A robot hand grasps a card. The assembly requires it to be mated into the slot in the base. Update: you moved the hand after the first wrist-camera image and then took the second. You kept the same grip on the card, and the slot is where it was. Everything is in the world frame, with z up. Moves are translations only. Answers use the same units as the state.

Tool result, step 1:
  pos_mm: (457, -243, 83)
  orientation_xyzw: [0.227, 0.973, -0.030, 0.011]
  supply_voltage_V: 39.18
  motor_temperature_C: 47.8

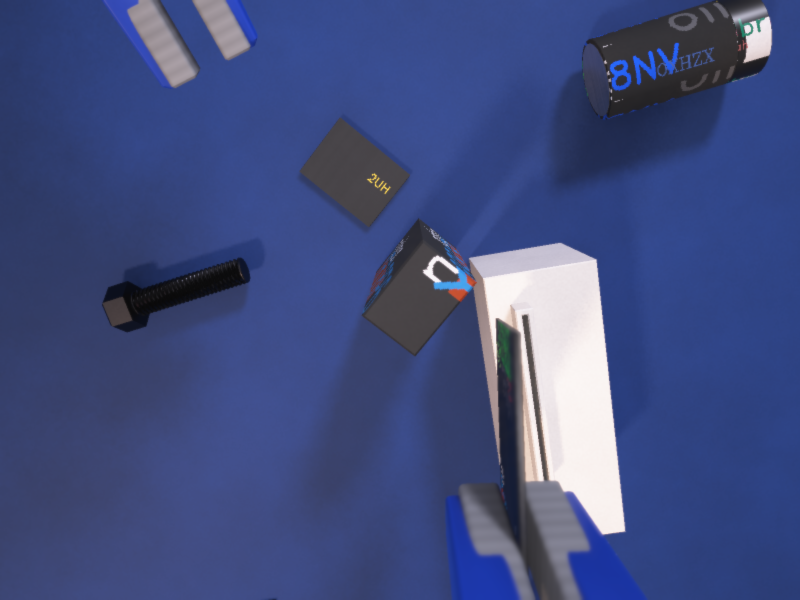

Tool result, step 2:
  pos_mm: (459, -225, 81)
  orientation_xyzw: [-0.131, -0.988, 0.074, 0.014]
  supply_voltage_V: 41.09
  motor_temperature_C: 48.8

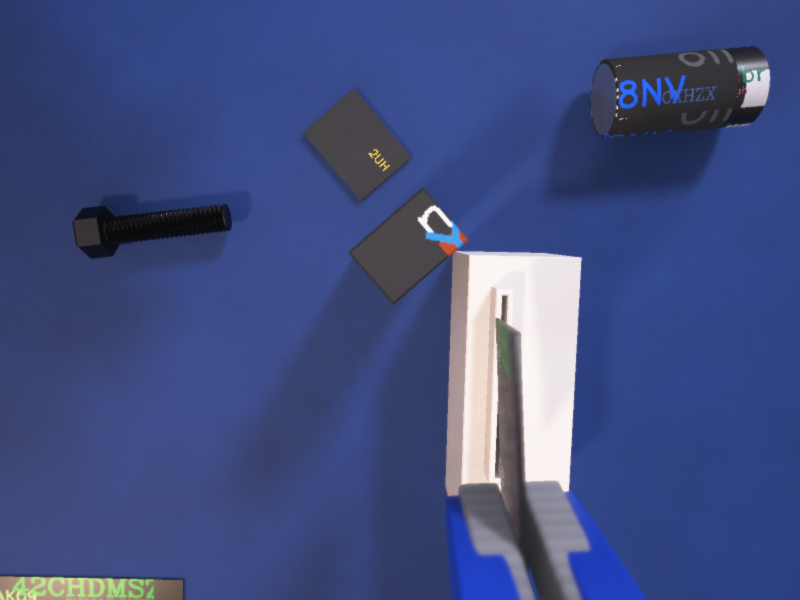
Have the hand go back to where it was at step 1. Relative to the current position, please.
(-2, -18, 2)
